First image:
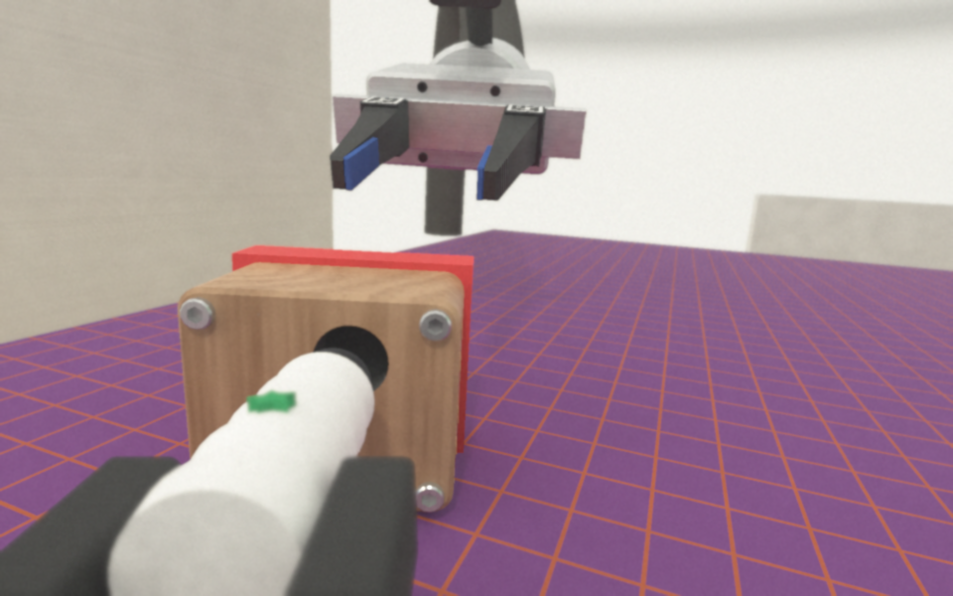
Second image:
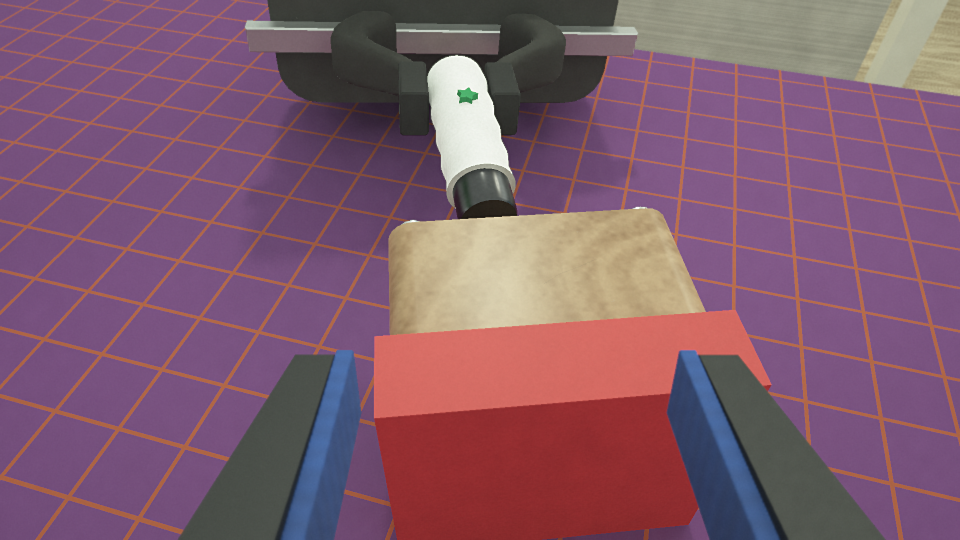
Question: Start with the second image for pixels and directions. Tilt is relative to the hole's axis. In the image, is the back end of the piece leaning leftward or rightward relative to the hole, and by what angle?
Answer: Leftward, 3°

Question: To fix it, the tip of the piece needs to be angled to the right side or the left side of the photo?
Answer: It needs to be angled to the left side.

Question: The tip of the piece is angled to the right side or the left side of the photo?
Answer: It is angled to the right side.

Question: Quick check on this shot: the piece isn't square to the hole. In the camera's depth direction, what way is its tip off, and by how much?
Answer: Away from the camera, 6°
